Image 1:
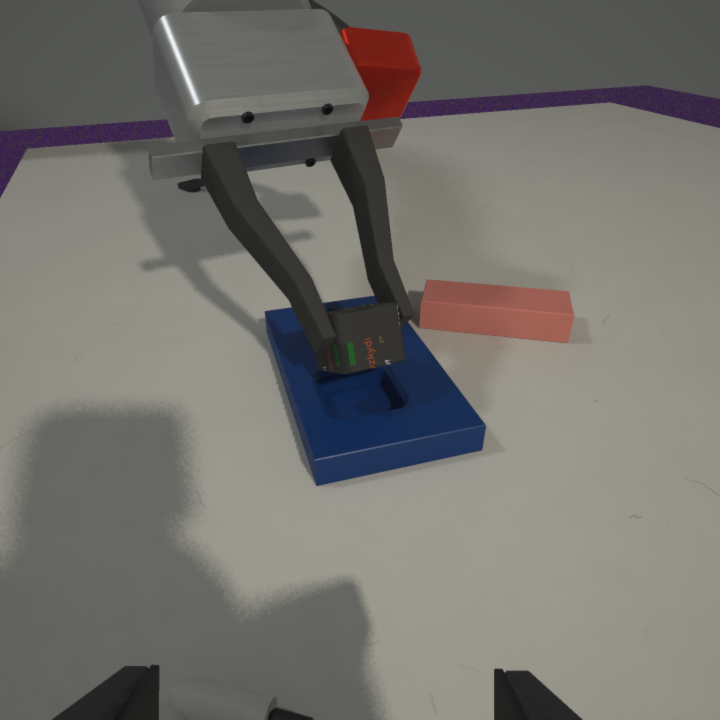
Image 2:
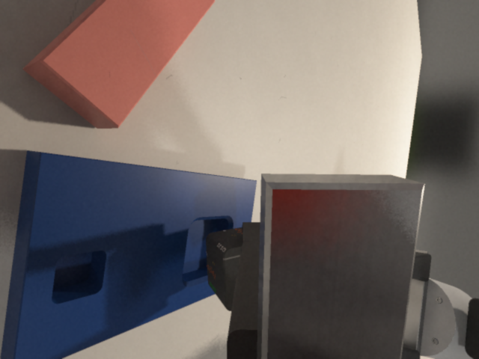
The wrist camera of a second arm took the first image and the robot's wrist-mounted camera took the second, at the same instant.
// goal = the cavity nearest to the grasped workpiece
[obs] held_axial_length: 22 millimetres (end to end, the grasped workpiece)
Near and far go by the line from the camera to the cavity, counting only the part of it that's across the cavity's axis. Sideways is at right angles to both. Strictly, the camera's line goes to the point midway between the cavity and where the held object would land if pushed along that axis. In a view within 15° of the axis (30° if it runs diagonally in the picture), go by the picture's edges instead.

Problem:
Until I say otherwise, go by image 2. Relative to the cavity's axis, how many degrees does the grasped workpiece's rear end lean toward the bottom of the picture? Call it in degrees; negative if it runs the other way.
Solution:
10
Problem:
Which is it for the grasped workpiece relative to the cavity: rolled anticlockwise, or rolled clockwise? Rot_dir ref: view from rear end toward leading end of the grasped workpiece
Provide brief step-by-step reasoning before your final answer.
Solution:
Across its leading end, its midline runs from (207, 261) to (255, 249)
Matched to the cavity, that would run from (207, 255) to (255, 254)
So it's rolled about 12° anticlockwise
Final answer: Anticlockwise
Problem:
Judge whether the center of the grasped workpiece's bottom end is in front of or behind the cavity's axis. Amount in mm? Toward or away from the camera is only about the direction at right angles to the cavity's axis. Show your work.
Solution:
Image 2: leading end at (232, 255), cavity at (210, 248)
Image 1: leading end at (361, 364), cavity at (359, 388)
Let g be the gap along the axis, d the offset away from image 2's camera, and s the offset downward in image 2
s ≈ -1.0 mm
In image 2 it looks 11.7 mm out along the axis: 0.77 g + 0.63 d = 11.7
In image 1 it looks 9.3 mm out along the axis: 0.81 g - 0.59 d + 0.04 s = 9.3
Solving: g = 13.3 mm, d = 2.4 mm
Final answer: Behind, 2.4 mm
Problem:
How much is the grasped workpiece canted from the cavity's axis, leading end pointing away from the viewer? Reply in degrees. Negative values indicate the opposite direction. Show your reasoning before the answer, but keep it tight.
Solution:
Leading end at (232, 255)
10 mm back along its center line: (241, 262)
If it were straight, that would be at (248, 261)
The difference has a component of 4.5 px toward the viewer
At about 1.1 px/mm, that's 4.5 / 1.1 = 4.1 mm
Its rear end leans asin(4.1 / 10) = 24° that way, so its leading end points away from the viewer
Final answer: 24
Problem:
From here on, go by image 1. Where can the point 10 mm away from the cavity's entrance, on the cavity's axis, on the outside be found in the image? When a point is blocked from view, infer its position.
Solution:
(359, 368)
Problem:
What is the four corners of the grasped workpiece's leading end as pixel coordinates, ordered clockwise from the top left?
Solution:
(317, 369), (374, 356), (407, 360), (345, 374)
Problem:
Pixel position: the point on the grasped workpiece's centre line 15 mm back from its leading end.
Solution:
(355, 327)
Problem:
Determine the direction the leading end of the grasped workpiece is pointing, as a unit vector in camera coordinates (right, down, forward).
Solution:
[0.15, 0.98, 0.15]
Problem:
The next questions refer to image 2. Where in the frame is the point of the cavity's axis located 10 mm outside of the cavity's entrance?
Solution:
(224, 254)
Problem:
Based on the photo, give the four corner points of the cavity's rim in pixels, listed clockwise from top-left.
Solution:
(192, 221), (232, 218), (225, 271), (184, 285)
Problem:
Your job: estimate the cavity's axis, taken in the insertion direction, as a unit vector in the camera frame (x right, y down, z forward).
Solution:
[-0.79, -0.11, 0.60]
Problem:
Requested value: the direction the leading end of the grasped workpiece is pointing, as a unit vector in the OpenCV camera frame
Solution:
[-0.44, -0.09, 0.89]
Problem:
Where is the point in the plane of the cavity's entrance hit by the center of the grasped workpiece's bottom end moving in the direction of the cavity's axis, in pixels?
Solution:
(213, 248)
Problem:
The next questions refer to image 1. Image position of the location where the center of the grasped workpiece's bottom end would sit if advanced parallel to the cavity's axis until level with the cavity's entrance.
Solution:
(361, 391)
